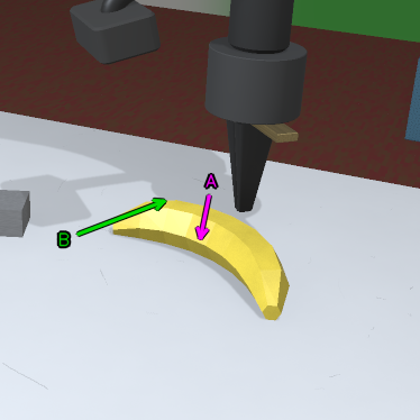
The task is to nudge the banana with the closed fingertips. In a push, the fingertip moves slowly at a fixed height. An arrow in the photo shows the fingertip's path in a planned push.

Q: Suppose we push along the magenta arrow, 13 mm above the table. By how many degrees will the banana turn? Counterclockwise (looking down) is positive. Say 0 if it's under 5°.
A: 13
